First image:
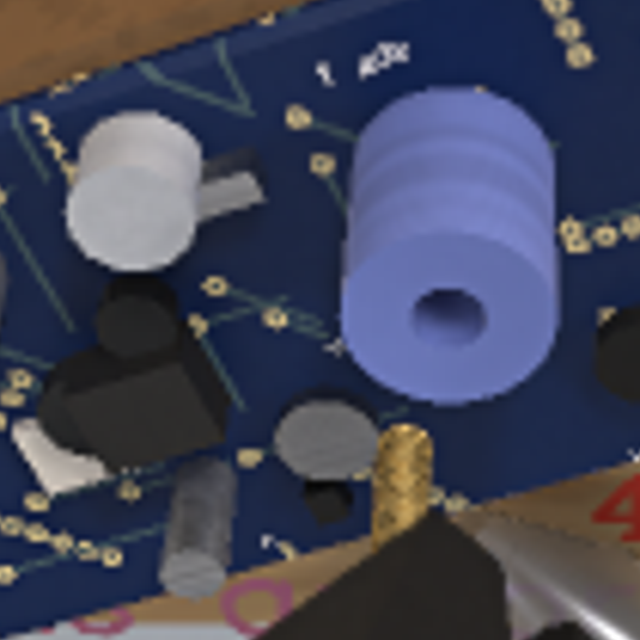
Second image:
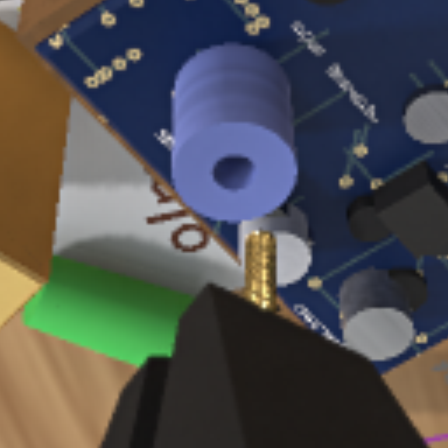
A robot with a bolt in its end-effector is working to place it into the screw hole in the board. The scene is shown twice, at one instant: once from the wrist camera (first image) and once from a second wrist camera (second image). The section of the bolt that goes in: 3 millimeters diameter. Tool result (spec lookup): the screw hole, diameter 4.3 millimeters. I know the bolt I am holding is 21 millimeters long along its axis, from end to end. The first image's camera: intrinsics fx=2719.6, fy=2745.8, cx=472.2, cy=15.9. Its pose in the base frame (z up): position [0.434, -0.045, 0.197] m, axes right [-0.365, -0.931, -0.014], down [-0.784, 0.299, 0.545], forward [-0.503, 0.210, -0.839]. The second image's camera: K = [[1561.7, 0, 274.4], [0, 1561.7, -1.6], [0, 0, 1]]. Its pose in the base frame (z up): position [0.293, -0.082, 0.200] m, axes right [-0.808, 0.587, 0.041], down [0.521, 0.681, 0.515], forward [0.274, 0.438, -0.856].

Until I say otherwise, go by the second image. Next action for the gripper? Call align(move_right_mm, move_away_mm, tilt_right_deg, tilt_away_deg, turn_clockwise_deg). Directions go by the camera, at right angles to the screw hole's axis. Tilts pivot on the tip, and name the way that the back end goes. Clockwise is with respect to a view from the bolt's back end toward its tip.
align(-2.2, -1.7, 2, 0, 0)
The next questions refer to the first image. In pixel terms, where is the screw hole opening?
(448, 318)
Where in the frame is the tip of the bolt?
(404, 445)
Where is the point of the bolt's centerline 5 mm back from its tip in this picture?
(402, 509)
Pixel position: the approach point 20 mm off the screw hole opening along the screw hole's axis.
(439, 581)
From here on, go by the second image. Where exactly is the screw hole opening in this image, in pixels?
(234, 172)
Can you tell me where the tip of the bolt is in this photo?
(261, 241)
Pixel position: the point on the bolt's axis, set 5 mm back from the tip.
(260, 277)
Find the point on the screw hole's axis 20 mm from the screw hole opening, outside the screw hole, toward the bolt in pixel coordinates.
(238, 316)
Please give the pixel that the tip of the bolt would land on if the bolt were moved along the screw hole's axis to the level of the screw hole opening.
(258, 185)
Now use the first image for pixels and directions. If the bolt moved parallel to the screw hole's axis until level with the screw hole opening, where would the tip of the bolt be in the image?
(409, 343)
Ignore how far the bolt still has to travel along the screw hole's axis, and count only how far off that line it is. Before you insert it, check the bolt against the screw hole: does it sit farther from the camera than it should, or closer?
Farther
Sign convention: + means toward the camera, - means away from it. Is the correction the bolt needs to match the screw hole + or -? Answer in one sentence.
The correction is +.
